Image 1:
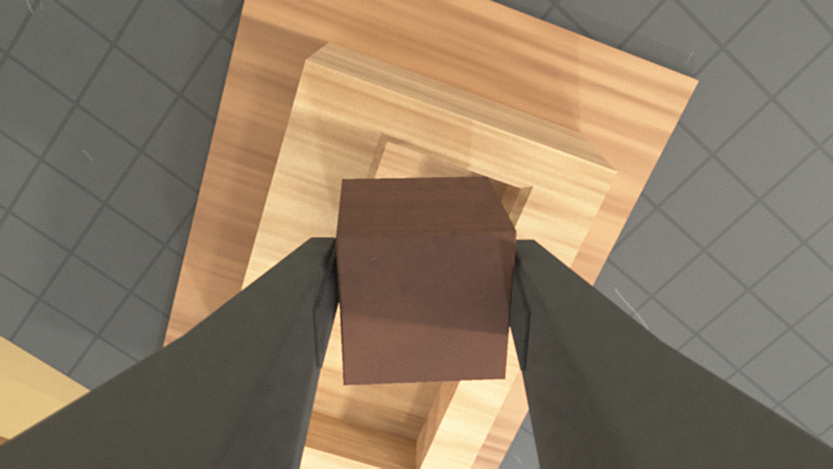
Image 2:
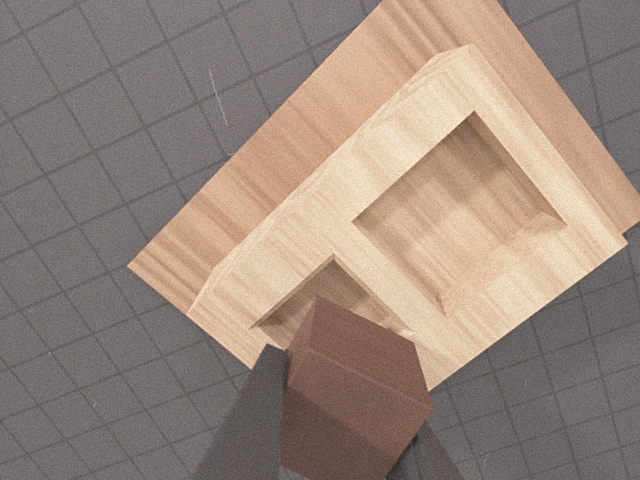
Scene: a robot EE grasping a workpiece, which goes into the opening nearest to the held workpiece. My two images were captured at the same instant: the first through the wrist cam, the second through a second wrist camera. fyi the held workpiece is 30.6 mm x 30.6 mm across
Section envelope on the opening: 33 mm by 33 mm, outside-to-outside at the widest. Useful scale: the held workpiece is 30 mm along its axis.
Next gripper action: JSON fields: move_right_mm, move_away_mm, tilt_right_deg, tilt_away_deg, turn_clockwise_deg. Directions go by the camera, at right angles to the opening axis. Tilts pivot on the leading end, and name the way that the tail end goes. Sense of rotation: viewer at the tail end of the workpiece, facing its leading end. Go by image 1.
{"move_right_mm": 3.6, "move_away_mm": 1.6, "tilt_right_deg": -5, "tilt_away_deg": -2, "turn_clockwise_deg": 19}
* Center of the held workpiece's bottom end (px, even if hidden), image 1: [414, 243]
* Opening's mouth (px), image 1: [430, 230]
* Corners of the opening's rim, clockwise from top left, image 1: [386, 143], [522, 191], [470, 309], [343, 268]
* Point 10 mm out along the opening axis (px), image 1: [430, 247]
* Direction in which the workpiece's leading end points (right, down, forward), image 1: [-0.07, -0.41, 0.91]
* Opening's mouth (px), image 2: [331, 331]
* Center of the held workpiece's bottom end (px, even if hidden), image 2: [340, 360]
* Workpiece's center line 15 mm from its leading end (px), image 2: [339, 391]
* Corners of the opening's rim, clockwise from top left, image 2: [256, 329], [333, 261], [405, 332], [329, 393]
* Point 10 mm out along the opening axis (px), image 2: [332, 349]
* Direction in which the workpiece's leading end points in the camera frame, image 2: [0.06, -0.27, 0.96]
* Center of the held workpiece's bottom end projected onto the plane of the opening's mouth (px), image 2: [339, 339]
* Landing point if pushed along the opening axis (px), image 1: [415, 224]

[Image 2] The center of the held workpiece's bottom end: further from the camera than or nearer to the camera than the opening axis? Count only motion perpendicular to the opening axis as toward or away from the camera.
Further

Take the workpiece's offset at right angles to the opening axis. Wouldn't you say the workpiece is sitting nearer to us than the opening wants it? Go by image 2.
No
